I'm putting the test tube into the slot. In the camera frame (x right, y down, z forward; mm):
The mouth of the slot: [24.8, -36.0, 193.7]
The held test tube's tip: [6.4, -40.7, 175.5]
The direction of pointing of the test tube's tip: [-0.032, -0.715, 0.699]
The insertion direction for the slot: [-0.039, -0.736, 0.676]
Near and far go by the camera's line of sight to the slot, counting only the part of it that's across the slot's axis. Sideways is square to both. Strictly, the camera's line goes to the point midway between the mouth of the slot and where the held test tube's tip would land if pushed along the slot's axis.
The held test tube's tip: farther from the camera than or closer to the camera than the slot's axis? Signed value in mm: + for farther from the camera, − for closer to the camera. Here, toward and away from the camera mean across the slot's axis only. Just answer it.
-19.9
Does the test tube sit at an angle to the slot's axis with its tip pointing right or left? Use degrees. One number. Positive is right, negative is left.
0
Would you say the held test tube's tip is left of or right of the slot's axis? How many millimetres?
Left, 15.2 mm
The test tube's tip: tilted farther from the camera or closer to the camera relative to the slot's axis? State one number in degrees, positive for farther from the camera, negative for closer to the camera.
+2
